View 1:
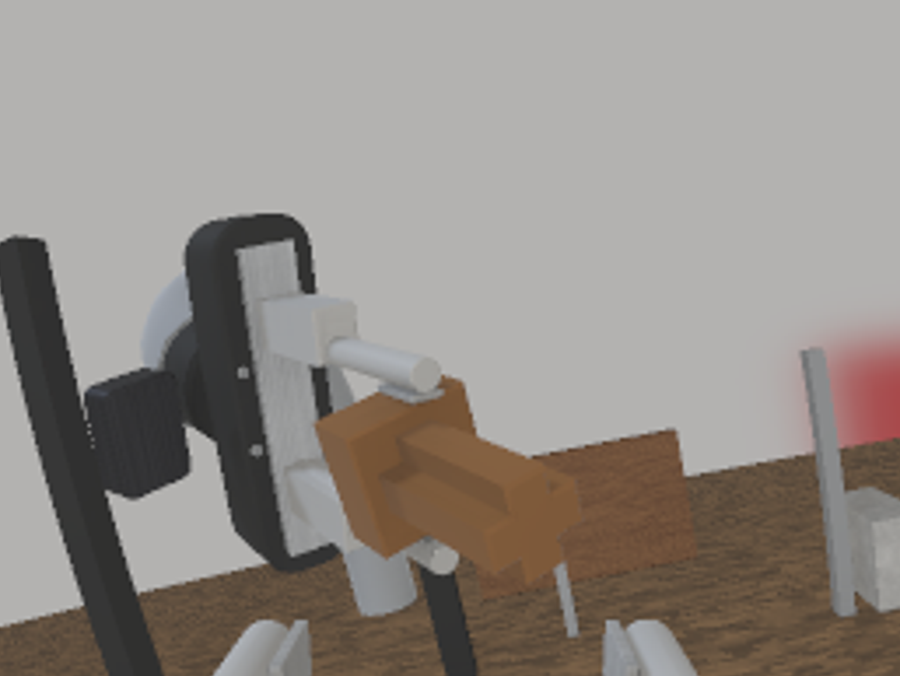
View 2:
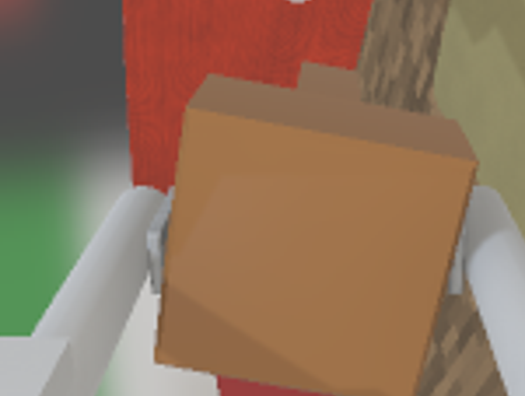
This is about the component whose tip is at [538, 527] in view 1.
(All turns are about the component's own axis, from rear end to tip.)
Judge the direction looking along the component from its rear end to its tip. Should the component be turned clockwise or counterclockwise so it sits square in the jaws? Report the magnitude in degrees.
Counterclockwise, 11 degrees

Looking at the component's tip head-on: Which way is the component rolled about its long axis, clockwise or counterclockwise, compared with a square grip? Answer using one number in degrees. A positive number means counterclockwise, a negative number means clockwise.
+11

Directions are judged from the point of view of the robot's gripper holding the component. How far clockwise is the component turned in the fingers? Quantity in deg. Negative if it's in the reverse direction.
+11

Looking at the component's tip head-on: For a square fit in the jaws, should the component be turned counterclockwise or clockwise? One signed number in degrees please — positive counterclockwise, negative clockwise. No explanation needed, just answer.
-11
